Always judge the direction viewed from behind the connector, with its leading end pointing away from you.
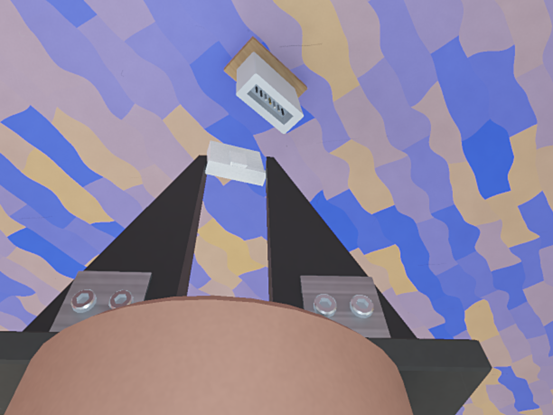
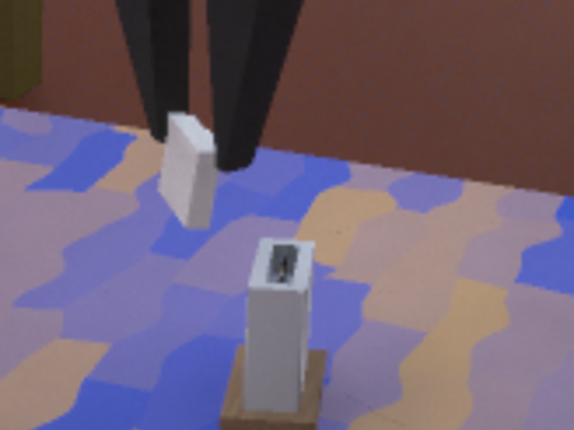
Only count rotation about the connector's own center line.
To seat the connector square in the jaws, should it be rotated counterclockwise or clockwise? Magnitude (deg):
16° counterclockwise
